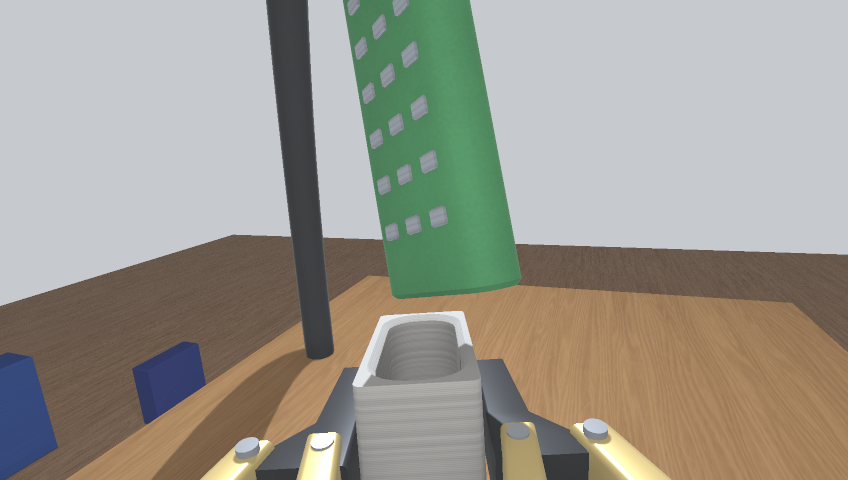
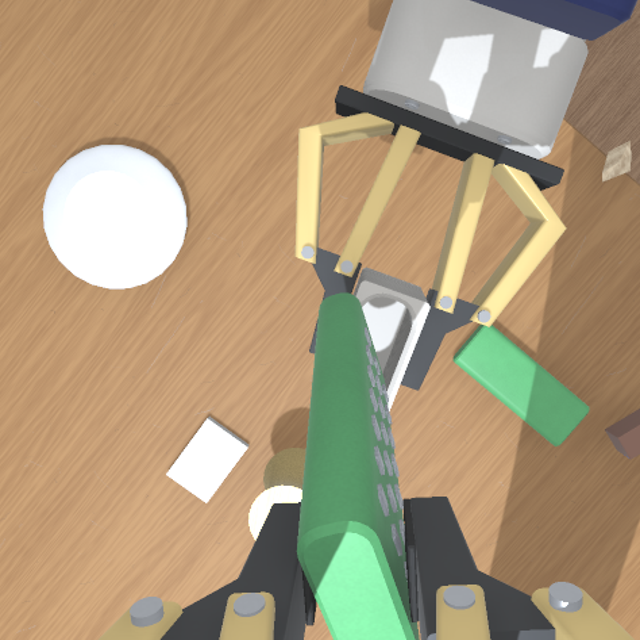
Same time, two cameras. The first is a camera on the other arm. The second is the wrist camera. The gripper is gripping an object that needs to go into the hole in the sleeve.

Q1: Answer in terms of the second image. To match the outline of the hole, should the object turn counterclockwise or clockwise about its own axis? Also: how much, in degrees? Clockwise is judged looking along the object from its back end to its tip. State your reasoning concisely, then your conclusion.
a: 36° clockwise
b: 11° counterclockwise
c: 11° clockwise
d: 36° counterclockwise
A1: Across its tip, its midline runs from (336, 351) to (369, 342)
Matched to the hole, that would run from (336, 342) to (369, 352)
So it's rolled about 36° counterclockwise
Answer: a

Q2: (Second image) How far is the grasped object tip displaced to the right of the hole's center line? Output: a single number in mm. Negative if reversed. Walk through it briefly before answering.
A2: Tip at (353, 347), hole at (371, 359)
Gap along the axis ≈ 13.1 mm
Pushed straight in, it lands at (354, 337)
Its miss has a component of 18.3 px left
Scale that way ≈ 2.83 px/mm
Offset = 18.3 / 2.83 = 6.5 mm
Answer: -6.5

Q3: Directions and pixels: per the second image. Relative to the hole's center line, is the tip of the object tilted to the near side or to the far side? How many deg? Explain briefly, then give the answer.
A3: Tip at (353, 347)
50 mm back along its center line: (356, 433)
If it were straight, that would be at (346, 399)
The difference has a component of 34.7 px to the far side
At about 3.75 px/mm, that's 34.7 / 3.75 = 9.3 mm
Its back end leans asin(9.3 / 50) = 11° that way, so its tip points to the near side
Answer: near side, 11°

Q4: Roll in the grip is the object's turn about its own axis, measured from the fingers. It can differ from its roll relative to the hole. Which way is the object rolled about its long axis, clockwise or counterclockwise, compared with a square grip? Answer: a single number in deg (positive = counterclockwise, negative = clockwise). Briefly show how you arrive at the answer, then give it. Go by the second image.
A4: Across its tip, its midline runs from (336, 351) to (369, 342)
Square in the fingers, that would run from (335, 348) to (370, 346)
So it's rolled about 13° counterclockwise
Answer: 13

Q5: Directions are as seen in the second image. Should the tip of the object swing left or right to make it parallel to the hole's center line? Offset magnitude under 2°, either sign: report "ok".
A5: right

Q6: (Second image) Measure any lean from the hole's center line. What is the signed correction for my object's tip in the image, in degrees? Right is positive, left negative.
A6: 3°

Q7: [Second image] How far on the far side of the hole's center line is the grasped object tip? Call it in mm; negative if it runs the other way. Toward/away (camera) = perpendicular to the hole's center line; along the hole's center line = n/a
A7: -7.7

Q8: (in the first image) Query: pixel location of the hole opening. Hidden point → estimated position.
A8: (419, 340)

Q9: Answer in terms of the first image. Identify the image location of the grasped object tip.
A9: (450, 292)

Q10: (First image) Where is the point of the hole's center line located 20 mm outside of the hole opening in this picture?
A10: (414, 262)

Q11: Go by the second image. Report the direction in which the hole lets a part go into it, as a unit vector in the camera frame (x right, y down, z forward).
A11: [0.02, -0.21, 0.98]

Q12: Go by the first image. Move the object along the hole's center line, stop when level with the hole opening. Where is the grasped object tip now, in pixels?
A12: (454, 345)
